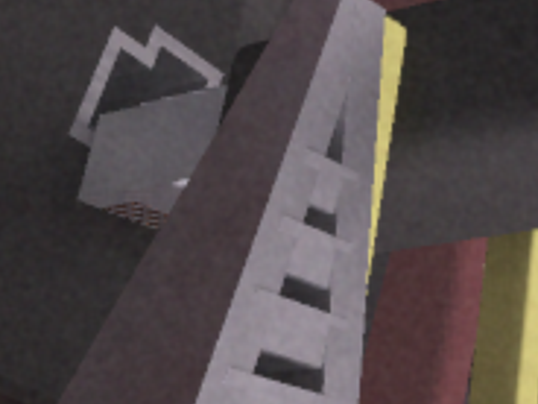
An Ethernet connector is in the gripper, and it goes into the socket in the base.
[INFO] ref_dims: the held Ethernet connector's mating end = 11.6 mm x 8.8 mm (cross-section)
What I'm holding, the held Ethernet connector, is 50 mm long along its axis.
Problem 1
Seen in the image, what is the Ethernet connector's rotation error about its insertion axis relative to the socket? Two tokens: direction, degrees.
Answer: anticlockwise 8

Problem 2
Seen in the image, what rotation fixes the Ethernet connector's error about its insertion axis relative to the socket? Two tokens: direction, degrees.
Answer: clockwise 8

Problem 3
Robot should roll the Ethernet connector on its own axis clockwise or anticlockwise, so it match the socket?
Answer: clockwise

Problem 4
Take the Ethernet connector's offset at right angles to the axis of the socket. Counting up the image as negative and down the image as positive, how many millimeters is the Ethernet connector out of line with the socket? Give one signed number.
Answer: +4.1 mm

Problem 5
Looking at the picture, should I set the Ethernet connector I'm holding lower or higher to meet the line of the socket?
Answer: higher

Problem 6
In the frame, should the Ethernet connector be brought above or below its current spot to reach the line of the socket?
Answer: Above

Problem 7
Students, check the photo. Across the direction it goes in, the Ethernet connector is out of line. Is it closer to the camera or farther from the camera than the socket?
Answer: Closer
